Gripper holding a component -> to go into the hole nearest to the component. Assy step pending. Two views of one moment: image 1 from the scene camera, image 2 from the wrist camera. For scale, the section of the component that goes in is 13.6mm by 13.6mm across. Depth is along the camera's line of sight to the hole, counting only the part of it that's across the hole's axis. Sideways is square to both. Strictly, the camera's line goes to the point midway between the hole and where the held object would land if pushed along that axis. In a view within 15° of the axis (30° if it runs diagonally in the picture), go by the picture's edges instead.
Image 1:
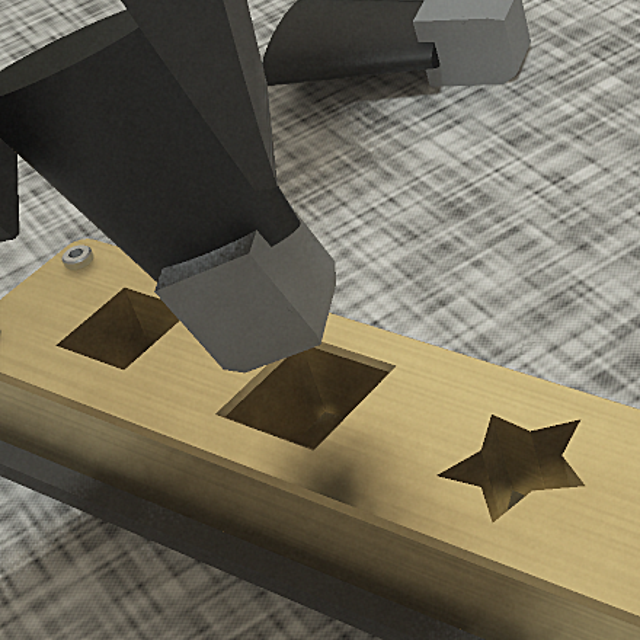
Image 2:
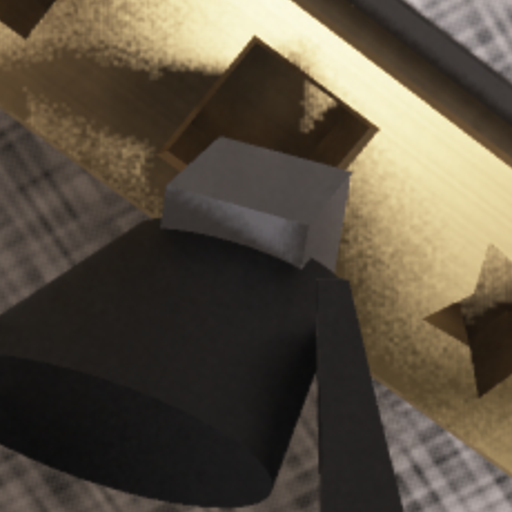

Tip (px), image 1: (291, 328)
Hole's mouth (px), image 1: (306, 390)
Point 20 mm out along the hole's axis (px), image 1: (262, 269)
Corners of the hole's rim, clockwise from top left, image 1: (223, 412), (299, 339), (388, 367), (312, 444)
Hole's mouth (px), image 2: (268, 141)
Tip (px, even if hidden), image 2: (282, 208)
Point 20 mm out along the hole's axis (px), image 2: (266, 216)
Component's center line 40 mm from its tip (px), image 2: (118, 397)
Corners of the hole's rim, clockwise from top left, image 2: (255, 44), (370, 130), (280, 236), (166, 153)
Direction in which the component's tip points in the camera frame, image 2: [0.31, -0.20, 0.93]
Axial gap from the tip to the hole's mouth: 12.2 mm
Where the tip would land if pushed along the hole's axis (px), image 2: (282, 164)
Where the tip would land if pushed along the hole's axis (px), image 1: (317, 400)

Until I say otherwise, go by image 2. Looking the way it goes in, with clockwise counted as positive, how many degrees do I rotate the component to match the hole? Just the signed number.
+29.3

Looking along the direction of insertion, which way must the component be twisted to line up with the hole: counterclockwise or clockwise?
clockwise

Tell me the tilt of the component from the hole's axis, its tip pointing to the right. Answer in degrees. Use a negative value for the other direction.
18.2

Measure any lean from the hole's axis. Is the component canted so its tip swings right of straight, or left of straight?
Right

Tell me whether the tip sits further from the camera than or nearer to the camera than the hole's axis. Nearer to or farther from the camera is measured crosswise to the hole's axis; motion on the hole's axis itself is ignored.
Further

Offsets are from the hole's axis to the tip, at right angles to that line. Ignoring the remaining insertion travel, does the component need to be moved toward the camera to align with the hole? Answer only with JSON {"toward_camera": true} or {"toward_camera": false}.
{"toward_camera": true}

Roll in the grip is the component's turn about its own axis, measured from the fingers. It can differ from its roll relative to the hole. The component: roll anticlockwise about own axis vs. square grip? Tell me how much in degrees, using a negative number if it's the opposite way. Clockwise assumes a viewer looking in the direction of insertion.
-9.8

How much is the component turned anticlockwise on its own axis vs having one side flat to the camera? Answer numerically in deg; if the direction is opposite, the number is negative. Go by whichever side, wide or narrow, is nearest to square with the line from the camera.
28.9

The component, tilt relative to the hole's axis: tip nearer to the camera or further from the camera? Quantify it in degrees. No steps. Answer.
Further, 0.6°

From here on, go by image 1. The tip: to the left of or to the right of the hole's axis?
Right

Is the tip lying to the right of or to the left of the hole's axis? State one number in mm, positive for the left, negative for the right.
-0.8
